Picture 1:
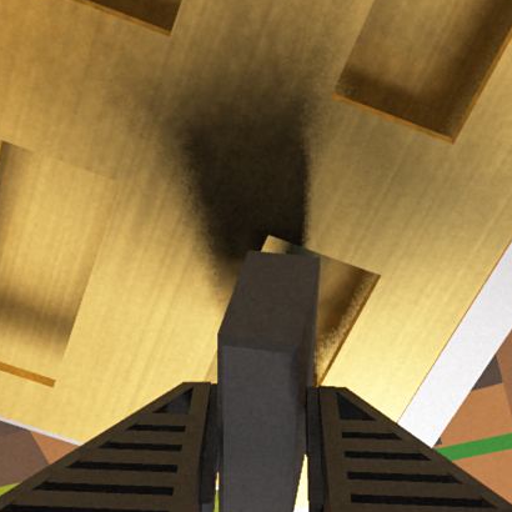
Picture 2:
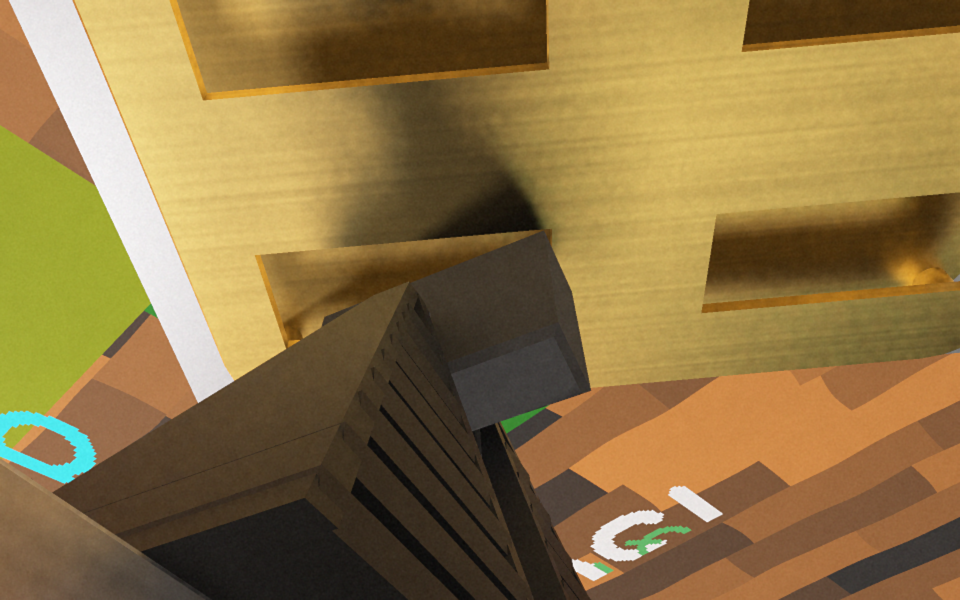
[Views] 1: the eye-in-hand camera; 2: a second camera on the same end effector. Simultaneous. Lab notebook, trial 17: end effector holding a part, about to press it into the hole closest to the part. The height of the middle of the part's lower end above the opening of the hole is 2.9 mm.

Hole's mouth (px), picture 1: (274, 357)
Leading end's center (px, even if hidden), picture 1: (281, 344)
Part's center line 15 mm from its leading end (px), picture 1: (262, 416)
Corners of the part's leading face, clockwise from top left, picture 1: (256, 253), (314, 259), (304, 426), (252, 419)
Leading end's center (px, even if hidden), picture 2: (447, 300)
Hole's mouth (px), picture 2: (411, 292)
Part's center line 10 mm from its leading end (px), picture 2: (443, 349)
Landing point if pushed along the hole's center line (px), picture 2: (446, 285)
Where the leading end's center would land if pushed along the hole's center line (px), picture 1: (282, 331)

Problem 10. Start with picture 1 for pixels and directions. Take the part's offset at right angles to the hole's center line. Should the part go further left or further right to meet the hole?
left

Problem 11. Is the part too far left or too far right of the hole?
right

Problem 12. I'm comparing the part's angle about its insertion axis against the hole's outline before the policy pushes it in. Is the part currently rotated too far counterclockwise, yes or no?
Yes.

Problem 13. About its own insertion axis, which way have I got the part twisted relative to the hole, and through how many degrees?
Counterclockwise, through 20 degrees.

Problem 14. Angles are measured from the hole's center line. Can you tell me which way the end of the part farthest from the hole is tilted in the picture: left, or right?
Left

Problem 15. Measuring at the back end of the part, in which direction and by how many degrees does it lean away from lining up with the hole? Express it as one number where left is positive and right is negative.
+7°

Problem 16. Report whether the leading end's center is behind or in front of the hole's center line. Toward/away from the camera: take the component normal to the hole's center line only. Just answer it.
In front

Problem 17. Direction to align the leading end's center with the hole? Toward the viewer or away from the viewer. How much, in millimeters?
4.5 mm away
